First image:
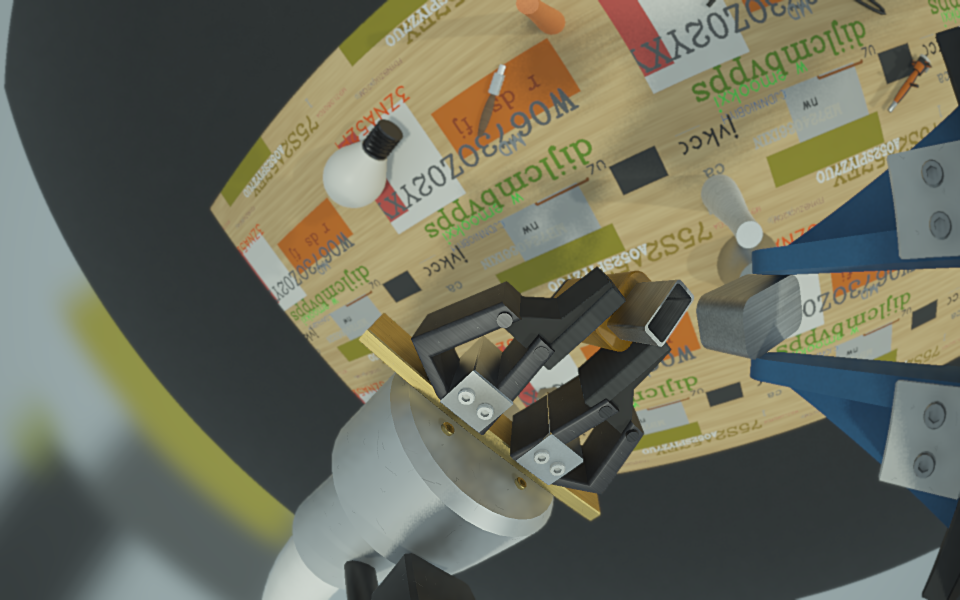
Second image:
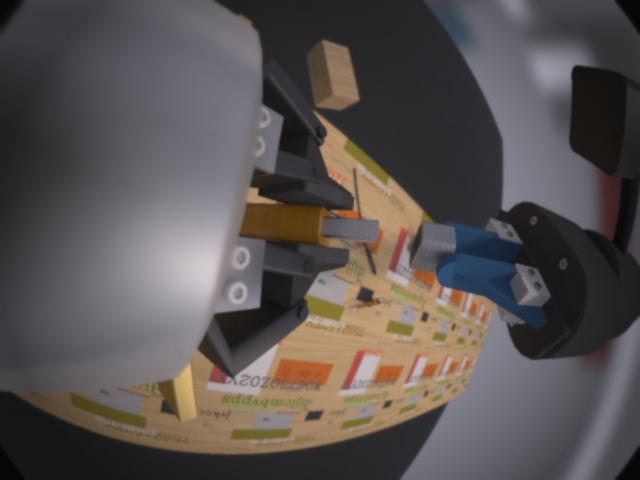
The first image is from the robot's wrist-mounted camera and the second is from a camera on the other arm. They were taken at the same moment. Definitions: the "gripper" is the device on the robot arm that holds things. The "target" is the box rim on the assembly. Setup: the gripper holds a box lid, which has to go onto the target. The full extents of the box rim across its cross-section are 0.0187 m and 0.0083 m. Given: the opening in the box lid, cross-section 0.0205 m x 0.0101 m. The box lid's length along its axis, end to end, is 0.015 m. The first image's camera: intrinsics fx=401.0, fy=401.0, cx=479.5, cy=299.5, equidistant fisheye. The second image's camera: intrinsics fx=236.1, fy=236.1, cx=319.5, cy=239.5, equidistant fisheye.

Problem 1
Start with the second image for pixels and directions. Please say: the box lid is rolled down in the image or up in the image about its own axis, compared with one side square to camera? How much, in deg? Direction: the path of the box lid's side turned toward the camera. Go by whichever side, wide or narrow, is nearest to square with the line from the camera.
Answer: 35° up
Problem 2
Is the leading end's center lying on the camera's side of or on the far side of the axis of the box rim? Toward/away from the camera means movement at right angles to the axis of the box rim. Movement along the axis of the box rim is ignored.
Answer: far side
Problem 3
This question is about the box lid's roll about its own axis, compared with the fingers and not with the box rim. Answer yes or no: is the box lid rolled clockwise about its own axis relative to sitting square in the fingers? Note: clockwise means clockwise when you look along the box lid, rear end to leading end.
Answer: no
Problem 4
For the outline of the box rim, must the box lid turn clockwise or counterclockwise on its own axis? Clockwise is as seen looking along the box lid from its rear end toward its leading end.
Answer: counterclockwise
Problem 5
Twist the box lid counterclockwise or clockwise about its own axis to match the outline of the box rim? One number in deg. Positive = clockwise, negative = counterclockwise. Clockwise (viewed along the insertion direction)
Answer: -31
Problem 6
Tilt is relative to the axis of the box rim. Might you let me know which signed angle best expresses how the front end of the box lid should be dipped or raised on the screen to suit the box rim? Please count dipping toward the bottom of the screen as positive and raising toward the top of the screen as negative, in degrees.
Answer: +5°
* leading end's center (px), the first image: [729, 310]
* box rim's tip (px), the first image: [670, 312]
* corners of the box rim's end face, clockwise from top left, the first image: [679, 277], [695, 297], [661, 348], [643, 328]
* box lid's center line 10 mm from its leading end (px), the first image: [760, 313]
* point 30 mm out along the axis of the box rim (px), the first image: [749, 316]
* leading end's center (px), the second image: [415, 245]
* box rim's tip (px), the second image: [377, 232]
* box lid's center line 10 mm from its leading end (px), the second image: [436, 249]
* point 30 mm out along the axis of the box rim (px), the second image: [444, 239]
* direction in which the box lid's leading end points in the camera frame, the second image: [-0.96, -0.17, 0.21]
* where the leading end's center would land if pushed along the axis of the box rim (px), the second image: [376, 242]
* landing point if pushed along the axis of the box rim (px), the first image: [686, 309]
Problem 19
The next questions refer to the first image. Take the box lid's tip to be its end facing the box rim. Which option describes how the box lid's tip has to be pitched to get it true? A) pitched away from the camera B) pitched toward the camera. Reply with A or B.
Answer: A
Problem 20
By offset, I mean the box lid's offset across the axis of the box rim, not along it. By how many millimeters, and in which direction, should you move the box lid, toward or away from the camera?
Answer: 5.9 mm toward the camera
